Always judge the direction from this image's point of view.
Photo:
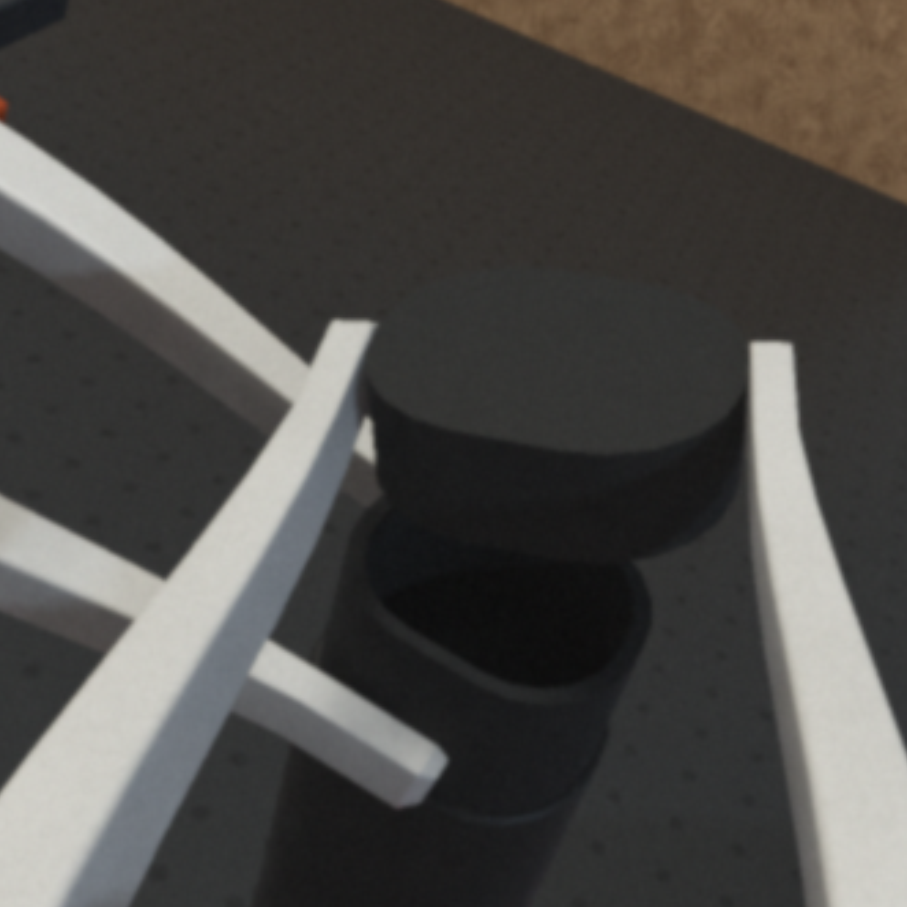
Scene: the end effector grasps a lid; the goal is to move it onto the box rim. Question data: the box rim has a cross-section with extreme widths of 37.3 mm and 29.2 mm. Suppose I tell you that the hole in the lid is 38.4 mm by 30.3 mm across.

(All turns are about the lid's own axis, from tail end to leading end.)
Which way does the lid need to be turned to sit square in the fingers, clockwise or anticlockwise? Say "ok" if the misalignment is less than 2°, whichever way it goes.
Anticlockwise
